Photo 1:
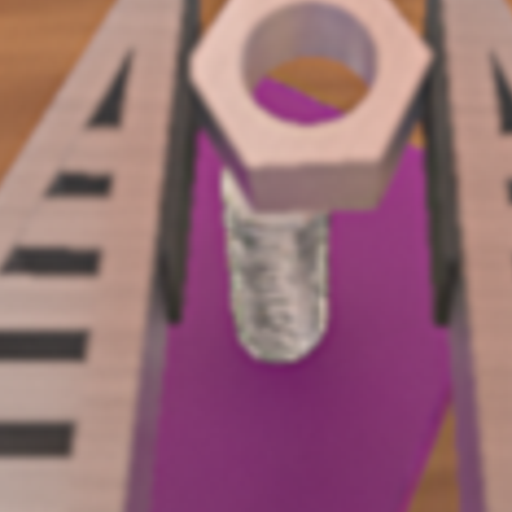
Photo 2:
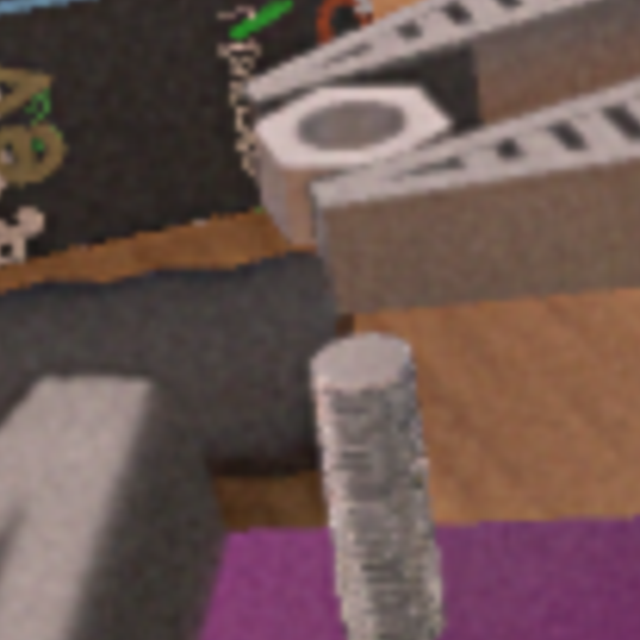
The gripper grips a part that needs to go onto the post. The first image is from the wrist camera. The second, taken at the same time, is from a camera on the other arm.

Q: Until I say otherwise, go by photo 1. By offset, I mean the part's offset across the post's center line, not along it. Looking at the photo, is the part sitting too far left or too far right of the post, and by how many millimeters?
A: Too far right, 2.4 mm
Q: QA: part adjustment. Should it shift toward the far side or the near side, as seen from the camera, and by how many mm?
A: Far side, 1.7 mm
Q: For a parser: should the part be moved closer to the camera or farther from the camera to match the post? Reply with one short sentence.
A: It should be moved farther from the camera.
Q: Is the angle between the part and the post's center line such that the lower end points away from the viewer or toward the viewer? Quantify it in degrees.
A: Away, 1°
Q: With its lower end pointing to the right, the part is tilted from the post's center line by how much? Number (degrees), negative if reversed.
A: 2
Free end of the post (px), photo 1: (276, 175)
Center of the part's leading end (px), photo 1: (311, 115)
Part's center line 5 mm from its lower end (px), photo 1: (309, 75)
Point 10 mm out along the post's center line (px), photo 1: (275, 104)
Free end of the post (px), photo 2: (362, 358)
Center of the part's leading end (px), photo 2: (358, 205)
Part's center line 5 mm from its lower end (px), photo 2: (353, 146)
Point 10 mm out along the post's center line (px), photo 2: (348, 243)
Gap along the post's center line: 11.7 mm
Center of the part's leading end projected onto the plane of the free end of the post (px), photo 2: (374, 338)
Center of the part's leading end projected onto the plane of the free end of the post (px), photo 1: (310, 198)
